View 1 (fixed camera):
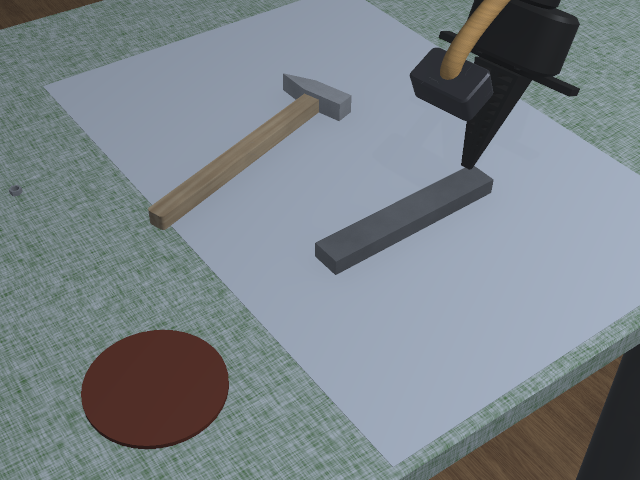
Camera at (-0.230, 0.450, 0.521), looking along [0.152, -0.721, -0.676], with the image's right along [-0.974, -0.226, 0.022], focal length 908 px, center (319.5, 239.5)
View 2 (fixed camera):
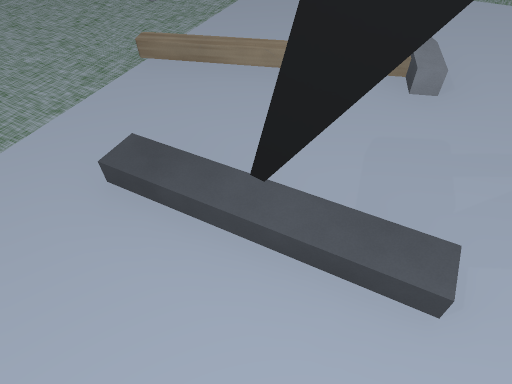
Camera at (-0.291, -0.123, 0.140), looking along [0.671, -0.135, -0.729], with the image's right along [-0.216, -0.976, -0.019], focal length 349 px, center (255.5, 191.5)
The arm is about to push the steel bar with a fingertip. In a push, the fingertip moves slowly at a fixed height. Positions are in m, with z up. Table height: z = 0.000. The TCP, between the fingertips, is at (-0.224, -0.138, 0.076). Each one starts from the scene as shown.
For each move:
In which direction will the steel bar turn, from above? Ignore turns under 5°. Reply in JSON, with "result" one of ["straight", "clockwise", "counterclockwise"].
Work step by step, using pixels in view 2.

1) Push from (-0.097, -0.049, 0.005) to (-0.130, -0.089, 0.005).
Center of mass: (257, 208)
Path: (78, 139) to (143, 164)
Looking along the push, its line passes 0.004 m left of the center of mass.
That leaves almost no lever to turn it.
Answer: {"result": "straight"}

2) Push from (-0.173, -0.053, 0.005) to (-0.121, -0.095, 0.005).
Center of mass: (257, 208)
Path: (66, 233) to (153, 152)
Looking along the push, its line passes 0.076 m left of the center of mass.
Pushing on the left turns it clockwise.
Answer: {"result": "clockwise"}

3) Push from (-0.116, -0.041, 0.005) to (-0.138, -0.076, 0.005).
Center of mass: (257, 208)
Path: (59, 162) to (119, 177)
The line of the push goes through the center of mass.
That leaves almost no lever to turn it.
Answer: {"result": "straight"}

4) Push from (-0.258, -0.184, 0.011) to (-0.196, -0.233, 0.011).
Center of mass: (257, 208)
Path: (409, 345) to (437, 196)
Looking along the push, its line passes 0.078 m right of the center of mass.
Pushing on the right turns it counterclockwise.
Answer: {"result": "counterclockwise"}

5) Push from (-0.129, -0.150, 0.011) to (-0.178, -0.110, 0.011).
Center of mass: (257, 208)
Path: (245, 139) to (183, 213)
Looking along the push, its line passes 0.029 m right of the center of mass.
Pushing on the right turns it counterclockwise.
Answer: {"result": "counterclockwise"}

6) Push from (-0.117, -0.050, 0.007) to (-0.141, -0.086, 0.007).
Center of mass: (257, 208)
Path: (73, 157) to (137, 175)
Looking along the push, its line passes 0.001 m left of the center of mass.
That leaves almost no lever to turn it.
Answer: {"result": "straight"}
